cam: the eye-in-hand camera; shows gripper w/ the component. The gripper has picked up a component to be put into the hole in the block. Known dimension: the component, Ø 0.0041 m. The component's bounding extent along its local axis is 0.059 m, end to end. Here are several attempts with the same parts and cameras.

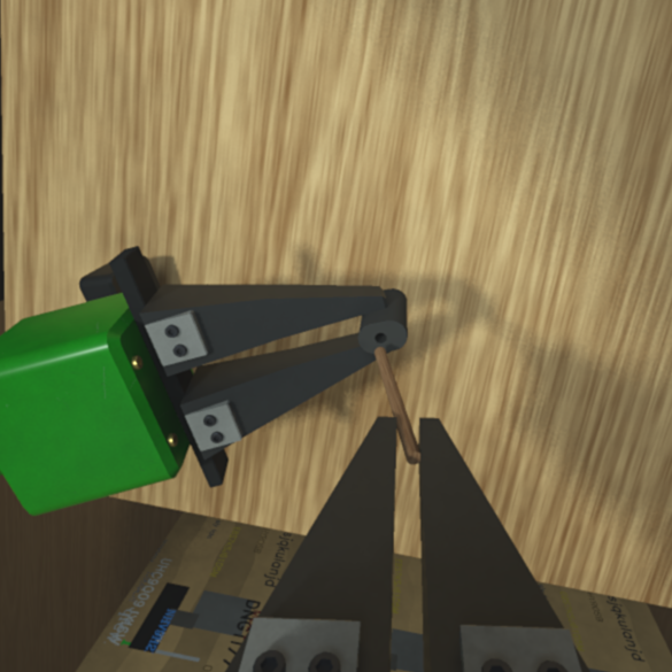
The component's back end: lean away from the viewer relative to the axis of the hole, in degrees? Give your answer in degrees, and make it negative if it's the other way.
-2

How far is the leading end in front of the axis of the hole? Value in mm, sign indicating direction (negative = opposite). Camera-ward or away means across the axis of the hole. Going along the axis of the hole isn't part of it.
-1.6

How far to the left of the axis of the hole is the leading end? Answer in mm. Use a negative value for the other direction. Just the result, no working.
-0.2

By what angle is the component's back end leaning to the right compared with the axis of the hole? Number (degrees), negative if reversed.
+11
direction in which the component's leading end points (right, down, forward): [-0.16, -0.35, 0.92]

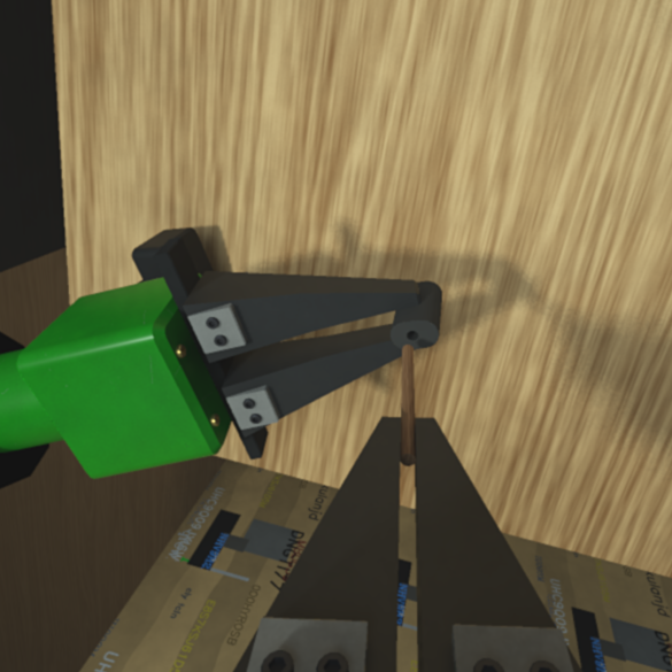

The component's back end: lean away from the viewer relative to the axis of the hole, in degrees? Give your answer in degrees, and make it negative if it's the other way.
-8

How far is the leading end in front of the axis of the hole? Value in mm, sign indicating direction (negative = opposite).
+0.4

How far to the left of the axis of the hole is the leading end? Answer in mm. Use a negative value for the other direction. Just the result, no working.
+0.9

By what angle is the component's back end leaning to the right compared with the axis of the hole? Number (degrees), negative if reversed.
+5
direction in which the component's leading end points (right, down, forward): [0.04, -0.37, 0.93]

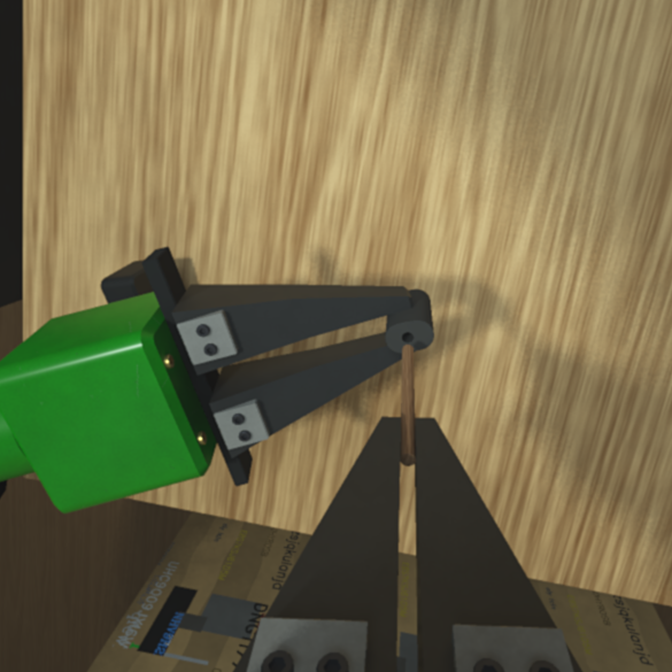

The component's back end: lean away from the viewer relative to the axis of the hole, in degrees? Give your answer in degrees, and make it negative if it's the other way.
0

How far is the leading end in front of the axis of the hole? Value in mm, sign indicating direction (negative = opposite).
0.0

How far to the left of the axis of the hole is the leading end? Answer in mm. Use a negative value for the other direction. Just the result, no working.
0.0

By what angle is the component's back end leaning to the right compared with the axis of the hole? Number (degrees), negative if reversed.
0
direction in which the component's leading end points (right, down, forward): [0.04, -0.37, 0.93]

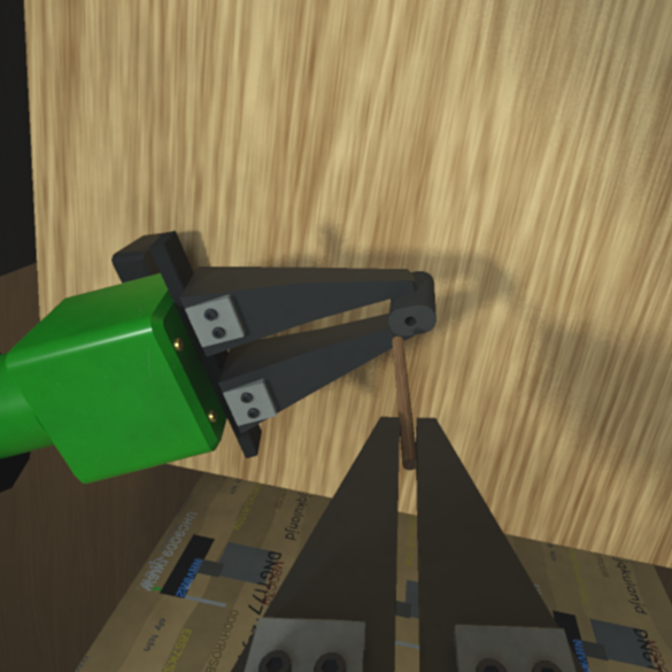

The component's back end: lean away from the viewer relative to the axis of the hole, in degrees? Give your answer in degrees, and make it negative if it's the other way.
0

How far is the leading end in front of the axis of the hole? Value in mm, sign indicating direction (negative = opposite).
+0.9

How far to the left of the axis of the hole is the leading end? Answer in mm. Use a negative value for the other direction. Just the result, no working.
+4.4

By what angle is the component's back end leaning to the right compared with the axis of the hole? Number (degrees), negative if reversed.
+5
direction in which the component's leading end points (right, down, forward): [-0.04, -0.45, 0.89]

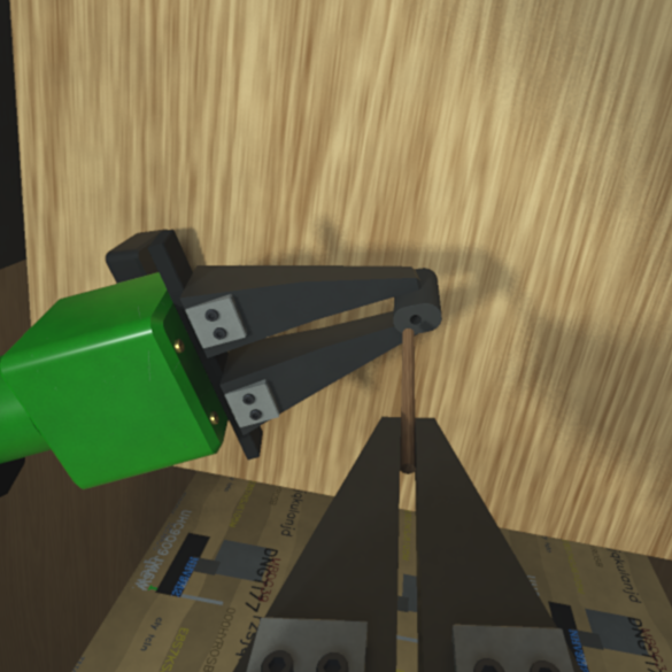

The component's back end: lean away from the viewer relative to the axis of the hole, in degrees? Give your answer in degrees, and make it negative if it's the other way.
+4

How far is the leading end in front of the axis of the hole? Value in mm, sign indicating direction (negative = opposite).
+2.7

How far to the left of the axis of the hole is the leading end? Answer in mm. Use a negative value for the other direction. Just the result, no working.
+2.8

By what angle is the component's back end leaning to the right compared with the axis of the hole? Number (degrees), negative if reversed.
0
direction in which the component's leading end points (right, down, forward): [0.04, -0.52, 0.85]

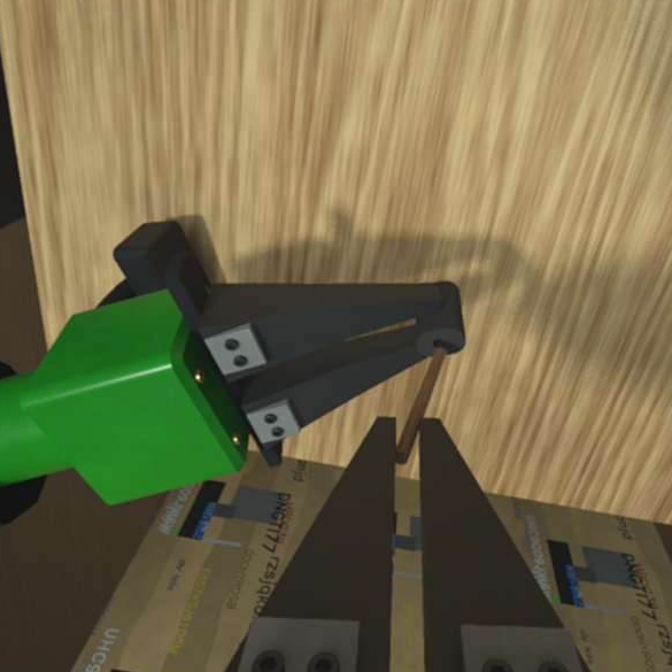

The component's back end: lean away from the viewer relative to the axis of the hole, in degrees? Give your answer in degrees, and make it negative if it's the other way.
-15

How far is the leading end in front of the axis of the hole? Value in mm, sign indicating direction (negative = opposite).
+1.5

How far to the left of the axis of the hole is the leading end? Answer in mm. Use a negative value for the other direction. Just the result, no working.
-0.3

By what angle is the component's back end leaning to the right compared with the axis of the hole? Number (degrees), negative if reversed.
-12
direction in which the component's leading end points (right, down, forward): [0.27, -0.35, 0.90]

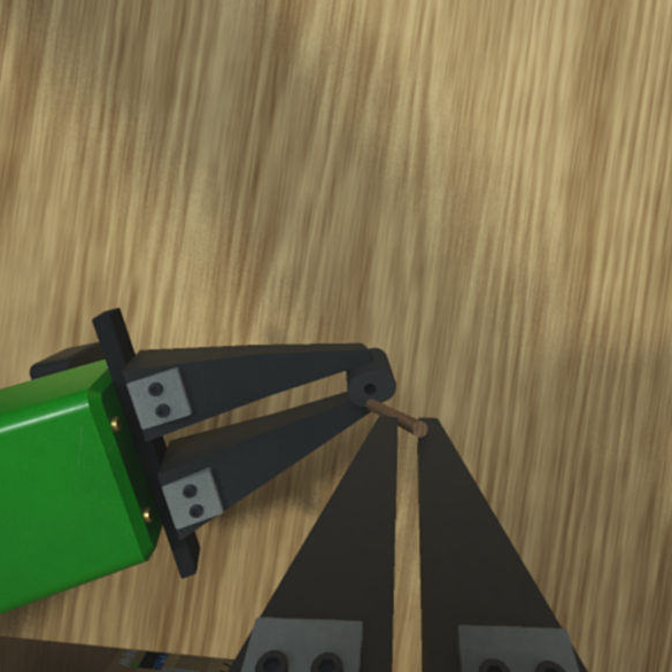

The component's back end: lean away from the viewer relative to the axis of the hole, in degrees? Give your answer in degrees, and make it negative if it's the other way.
-14

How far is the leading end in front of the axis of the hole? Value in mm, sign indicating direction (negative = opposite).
-4.1

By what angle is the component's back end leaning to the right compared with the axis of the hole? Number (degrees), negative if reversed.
+11
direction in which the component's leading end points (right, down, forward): [-0.24, 0.11, 0.96]

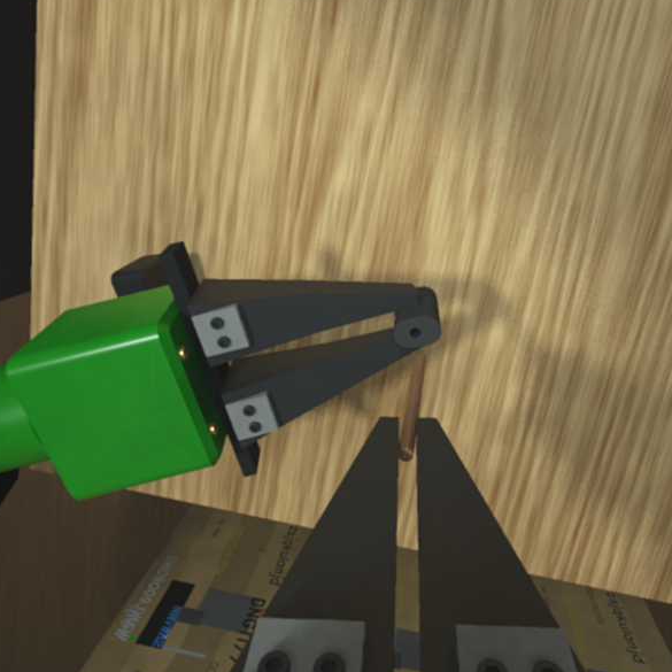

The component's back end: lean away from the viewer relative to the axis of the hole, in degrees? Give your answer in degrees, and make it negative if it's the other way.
-5

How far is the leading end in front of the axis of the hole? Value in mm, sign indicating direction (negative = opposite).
-2.9

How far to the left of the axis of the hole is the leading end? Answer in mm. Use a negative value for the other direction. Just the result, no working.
-1.5

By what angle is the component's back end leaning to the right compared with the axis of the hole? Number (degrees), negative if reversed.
-5
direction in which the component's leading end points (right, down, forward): [0.13, -0.28, 0.95]
